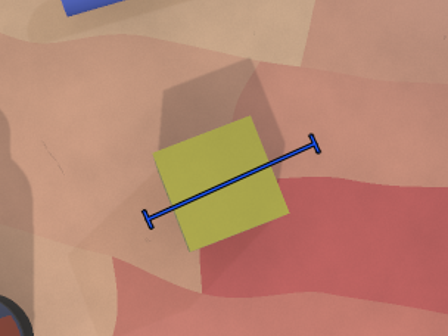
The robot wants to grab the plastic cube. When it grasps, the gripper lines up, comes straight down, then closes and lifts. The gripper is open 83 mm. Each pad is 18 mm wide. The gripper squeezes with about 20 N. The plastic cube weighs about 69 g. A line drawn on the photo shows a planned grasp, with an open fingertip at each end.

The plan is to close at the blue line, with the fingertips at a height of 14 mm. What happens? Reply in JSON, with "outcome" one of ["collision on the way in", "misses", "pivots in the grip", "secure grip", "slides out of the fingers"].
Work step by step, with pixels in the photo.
Open fingertips: (147, 219) and (314, 143)
Way in: clear.
The fingers overlap it by 28 mm from their tips.
Width at the pads: 41 mm
Once gripped, the pads press on it head-on.
Weight: about 69 g
Center of mass: (217, 189), 2 mm horizontally from the middle of where it's gripped
The pads can hold that.
Answer: {"outcome": "secure grip"}
